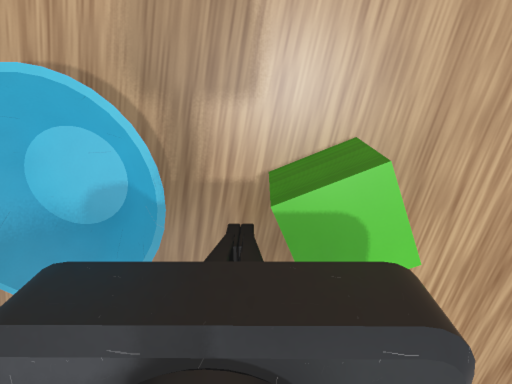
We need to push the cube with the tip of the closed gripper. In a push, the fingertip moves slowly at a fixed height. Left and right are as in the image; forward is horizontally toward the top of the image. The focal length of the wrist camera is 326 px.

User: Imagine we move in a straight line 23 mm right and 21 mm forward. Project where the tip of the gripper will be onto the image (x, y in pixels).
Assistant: (288, 199)

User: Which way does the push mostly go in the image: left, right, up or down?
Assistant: right

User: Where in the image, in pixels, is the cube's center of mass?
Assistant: (335, 212)

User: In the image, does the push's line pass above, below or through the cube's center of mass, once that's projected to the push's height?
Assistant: Above it

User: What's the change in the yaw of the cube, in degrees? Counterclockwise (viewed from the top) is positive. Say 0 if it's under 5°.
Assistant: -24

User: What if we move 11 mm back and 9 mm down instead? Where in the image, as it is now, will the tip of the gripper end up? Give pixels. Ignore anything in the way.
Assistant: (242, 247)
